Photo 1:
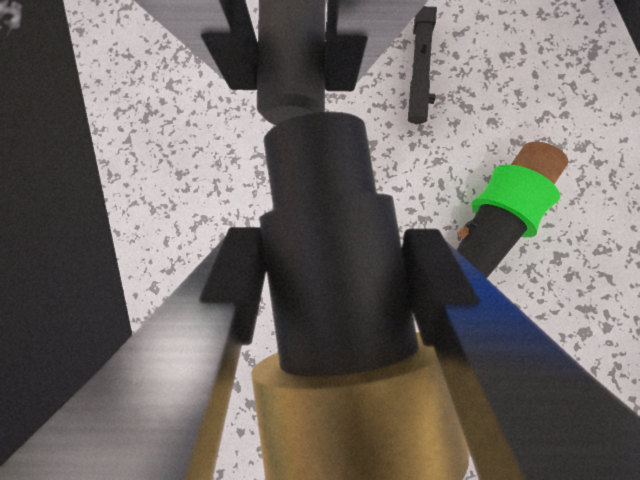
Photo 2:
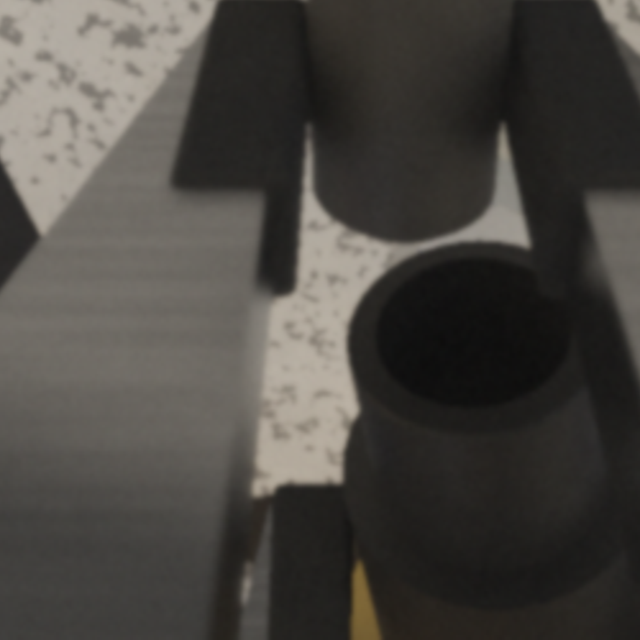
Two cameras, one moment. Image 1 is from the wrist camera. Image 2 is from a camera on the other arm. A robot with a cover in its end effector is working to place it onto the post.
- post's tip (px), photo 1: (290, 117)
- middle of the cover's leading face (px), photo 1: (314, 134)
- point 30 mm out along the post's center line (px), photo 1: (289, 232)
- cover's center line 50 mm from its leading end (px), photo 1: (348, 350)
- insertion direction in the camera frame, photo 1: [0.01, -1.00, 0.07]
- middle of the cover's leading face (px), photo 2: (472, 325)
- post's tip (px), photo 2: (402, 196)
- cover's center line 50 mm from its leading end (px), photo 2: (515, 633)
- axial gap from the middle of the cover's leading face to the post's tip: 7.9 mm
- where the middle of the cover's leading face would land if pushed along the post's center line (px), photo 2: (477, 260)
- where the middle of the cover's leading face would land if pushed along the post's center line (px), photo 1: (314, 102)
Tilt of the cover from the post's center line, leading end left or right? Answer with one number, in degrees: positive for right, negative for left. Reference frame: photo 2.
-9
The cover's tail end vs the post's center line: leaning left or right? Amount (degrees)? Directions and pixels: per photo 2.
right, 9°
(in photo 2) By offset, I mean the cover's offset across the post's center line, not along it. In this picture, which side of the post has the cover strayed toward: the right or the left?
It has strayed toward the right.
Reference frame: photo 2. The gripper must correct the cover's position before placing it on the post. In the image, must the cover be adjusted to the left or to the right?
To the left
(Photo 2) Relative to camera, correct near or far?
Far
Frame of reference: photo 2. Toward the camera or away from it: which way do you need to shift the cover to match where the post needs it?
Away
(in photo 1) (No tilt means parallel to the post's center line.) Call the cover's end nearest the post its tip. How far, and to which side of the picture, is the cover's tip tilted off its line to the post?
9° to the left
